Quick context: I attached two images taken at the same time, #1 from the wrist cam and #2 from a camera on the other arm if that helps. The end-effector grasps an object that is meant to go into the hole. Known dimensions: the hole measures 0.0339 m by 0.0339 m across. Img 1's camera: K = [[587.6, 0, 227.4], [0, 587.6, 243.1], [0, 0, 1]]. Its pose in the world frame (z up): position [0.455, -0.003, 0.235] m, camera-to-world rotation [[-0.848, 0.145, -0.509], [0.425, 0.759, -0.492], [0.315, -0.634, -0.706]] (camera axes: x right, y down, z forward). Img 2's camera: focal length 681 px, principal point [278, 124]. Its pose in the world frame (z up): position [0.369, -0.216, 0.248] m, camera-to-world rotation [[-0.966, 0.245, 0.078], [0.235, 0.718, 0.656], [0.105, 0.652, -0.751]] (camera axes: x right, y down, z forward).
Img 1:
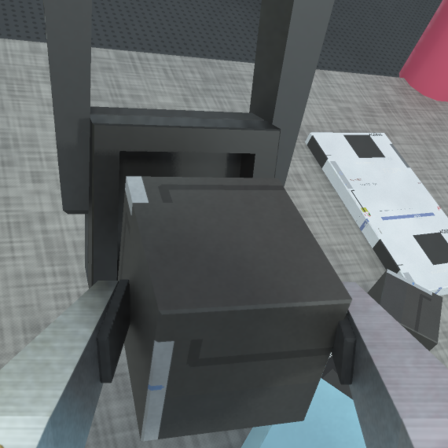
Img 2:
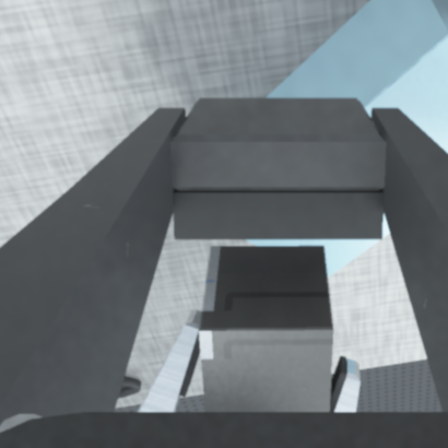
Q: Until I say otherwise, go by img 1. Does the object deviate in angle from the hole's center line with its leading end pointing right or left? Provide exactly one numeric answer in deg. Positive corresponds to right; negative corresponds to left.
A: +1
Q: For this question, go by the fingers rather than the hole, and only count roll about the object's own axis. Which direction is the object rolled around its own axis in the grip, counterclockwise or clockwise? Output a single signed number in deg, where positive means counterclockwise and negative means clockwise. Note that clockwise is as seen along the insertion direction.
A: -10
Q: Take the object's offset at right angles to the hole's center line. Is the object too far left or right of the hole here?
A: left
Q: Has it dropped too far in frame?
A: No
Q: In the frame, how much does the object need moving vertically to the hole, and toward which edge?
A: 2.8 mm, toward the bottom edge
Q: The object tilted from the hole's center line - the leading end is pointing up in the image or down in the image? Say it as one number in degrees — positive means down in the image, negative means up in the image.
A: -15
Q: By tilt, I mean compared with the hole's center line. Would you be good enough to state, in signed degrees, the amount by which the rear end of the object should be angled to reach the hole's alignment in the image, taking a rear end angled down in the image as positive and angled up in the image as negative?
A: -15°
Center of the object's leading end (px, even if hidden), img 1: [194, 238]
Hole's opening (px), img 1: [185, 217]
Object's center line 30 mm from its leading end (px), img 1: [229, 338]
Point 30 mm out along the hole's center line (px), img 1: [218, 266]
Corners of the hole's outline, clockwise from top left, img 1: [119, 150], [255, 153], [242, 275], [116, 281]
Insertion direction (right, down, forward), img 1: [-0.29, -0.38, 0.88]
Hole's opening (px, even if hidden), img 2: [278, 205]
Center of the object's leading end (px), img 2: [266, 283]
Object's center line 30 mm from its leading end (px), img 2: [267, 366]
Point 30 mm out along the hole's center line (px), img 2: [278, 312]
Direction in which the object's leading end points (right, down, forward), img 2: [0.00, -0.88, -0.47]
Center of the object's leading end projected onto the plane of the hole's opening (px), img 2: [266, 208]
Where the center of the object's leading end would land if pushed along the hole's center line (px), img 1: [174, 208]
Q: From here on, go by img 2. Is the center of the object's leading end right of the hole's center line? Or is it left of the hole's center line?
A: Left
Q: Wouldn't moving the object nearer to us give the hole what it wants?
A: No
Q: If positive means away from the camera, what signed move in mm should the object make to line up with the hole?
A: +2.5 mm
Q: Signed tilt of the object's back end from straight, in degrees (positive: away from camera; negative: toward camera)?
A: +15°
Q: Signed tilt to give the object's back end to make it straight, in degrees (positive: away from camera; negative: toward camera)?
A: -15°
